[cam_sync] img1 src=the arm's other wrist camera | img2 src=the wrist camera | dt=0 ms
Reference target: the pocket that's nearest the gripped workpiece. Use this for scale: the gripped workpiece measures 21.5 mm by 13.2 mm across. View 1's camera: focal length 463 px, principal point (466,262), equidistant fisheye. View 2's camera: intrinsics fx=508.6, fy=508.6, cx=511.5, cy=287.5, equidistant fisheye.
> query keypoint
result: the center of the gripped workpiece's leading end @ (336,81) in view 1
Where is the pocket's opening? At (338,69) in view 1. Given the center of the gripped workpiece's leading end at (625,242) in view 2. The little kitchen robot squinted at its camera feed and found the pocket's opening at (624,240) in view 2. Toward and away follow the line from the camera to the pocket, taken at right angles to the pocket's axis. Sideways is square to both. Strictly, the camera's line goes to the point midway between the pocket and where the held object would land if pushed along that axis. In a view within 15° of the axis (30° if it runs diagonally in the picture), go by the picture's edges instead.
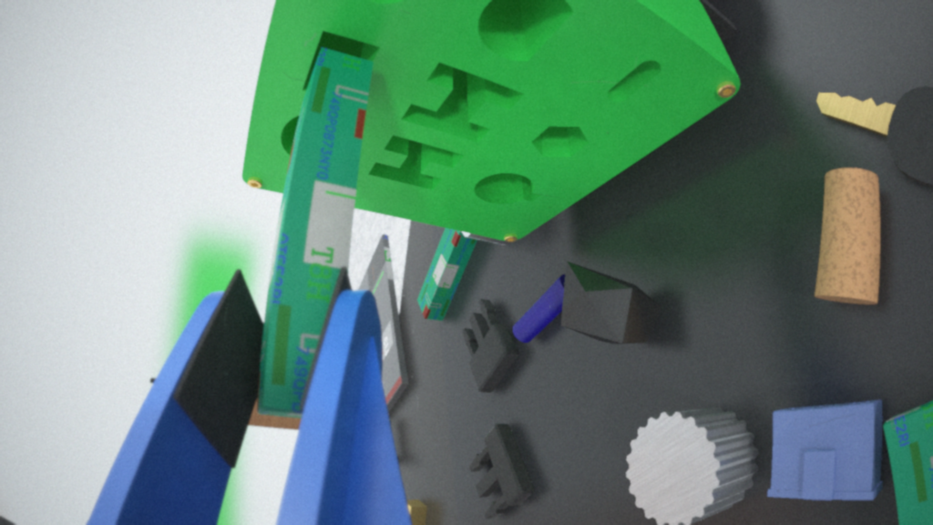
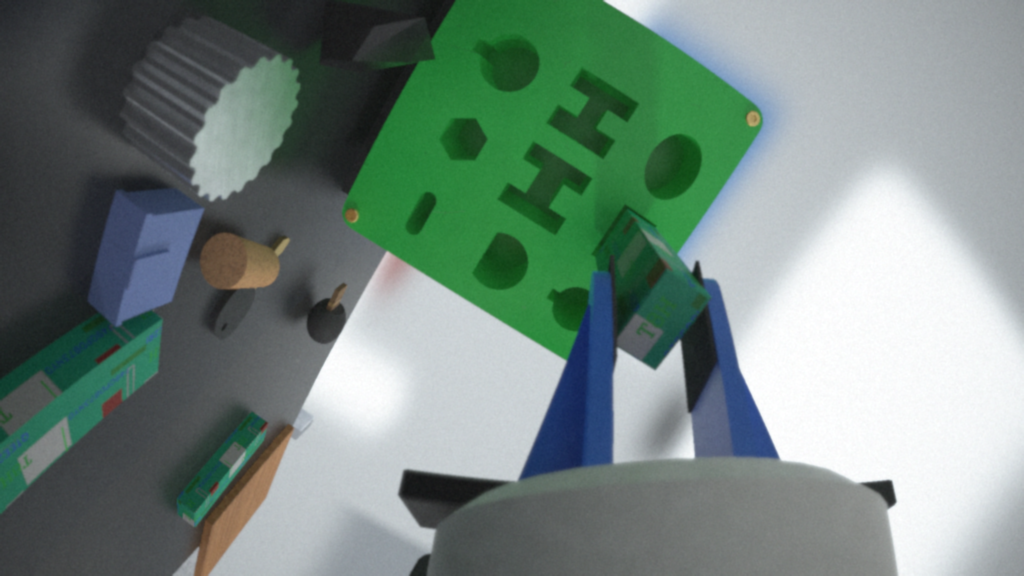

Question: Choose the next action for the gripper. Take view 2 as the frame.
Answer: It's lined up and straight, so guide it straight in.
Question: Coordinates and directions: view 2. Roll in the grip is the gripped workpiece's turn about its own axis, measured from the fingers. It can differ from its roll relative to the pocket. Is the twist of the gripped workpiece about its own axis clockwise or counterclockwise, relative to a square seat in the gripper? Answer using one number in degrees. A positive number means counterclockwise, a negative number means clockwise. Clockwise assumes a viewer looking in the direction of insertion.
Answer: -30
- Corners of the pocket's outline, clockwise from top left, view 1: (322,30), (380,47), (352,103), (302,90)
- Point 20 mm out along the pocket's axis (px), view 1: (326,128)
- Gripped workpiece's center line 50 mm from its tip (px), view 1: (306,263)
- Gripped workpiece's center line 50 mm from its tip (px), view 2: (643,281)
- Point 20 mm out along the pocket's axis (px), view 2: (629,252)
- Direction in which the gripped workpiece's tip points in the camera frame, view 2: [0.11, -0.30, 0.95]
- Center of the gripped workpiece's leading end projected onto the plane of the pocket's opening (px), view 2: (624,239)
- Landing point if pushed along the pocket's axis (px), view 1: (338,69)
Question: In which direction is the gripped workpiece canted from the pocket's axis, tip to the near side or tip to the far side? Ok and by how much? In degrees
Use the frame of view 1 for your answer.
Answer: 0 degrees
